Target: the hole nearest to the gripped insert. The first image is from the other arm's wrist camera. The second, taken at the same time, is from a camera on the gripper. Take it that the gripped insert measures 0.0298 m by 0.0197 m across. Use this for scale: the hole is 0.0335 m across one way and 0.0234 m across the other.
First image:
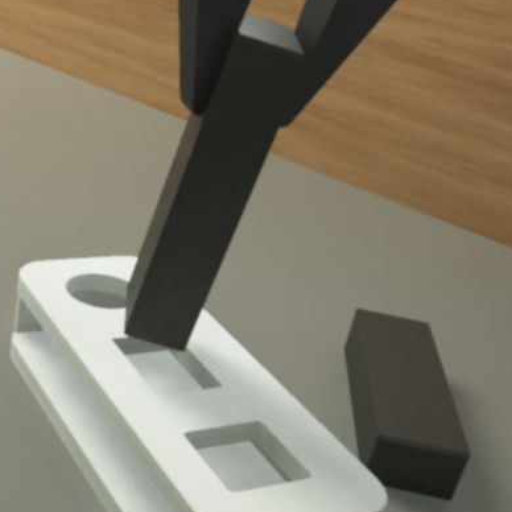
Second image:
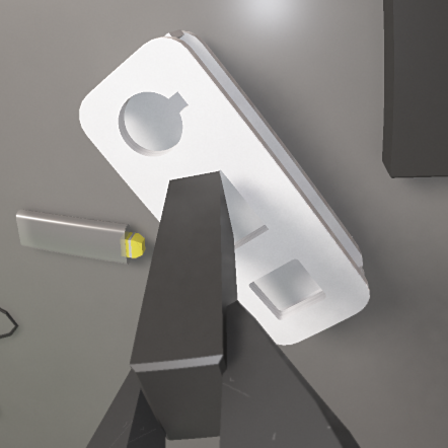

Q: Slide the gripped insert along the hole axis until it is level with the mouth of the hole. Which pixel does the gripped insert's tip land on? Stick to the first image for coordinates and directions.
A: (148, 345)
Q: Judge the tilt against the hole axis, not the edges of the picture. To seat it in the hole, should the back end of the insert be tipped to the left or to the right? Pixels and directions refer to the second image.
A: left
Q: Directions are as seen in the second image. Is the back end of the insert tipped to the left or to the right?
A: right
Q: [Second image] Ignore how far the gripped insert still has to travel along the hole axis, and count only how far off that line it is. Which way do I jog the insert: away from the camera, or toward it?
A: away
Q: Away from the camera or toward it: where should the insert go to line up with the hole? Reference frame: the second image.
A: Away from it
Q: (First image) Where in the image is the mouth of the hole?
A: (165, 361)
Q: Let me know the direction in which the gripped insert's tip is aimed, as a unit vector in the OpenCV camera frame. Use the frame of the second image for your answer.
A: [0.02, -0.37, 0.93]
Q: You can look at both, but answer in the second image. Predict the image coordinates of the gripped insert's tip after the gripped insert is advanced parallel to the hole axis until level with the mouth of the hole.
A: (206, 197)
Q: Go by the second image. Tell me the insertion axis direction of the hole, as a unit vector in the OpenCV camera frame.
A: [0.17, -0.34, 0.92]
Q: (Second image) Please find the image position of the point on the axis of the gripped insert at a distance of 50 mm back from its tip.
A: (198, 285)
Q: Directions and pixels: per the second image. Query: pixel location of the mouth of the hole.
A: (223, 214)
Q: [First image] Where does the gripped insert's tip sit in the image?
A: (153, 320)
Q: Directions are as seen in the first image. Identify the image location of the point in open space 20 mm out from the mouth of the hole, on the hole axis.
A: (176, 306)
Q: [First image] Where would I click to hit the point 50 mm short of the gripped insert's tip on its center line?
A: (207, 182)
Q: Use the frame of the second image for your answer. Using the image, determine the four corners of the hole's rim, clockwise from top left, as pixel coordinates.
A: (177, 198), (220, 169), (268, 229), (225, 255)
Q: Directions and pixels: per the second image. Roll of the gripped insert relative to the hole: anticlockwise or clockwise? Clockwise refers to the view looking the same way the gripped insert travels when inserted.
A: Clockwise
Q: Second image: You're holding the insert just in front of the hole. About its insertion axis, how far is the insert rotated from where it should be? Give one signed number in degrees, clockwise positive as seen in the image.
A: +27.2°
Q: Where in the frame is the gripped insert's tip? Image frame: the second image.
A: (202, 207)
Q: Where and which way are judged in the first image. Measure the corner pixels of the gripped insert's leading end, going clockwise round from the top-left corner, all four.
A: (129, 291), (178, 306), (179, 351), (126, 335)
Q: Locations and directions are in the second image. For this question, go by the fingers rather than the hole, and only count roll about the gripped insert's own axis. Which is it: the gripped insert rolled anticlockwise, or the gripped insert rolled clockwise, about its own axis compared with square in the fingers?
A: Clockwise
